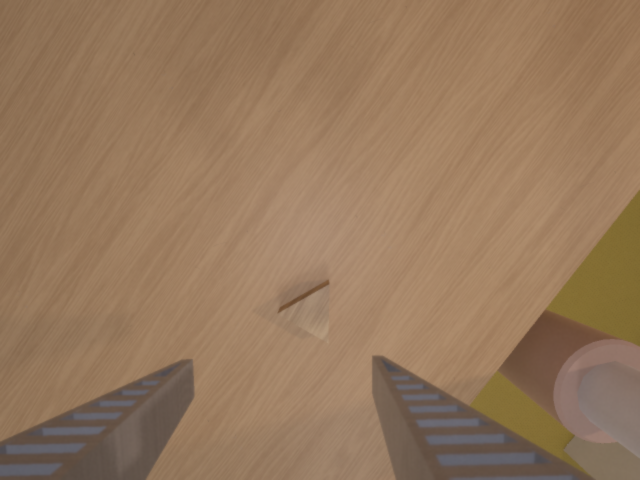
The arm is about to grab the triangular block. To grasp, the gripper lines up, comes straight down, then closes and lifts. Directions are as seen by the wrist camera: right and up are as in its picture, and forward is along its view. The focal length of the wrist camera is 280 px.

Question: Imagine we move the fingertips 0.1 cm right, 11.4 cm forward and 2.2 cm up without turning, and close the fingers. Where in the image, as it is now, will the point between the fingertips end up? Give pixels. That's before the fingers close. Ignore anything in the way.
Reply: [301, 283]

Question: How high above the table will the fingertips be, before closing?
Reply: 0.4 cm

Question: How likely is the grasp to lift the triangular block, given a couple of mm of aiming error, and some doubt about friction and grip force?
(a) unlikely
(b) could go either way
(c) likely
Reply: b

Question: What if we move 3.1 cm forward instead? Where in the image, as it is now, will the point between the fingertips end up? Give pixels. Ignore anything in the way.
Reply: [290, 348]

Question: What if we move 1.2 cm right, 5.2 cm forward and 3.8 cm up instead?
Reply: [314, 273]

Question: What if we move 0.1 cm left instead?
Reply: [281, 376]

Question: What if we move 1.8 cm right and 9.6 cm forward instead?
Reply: [322, 315]
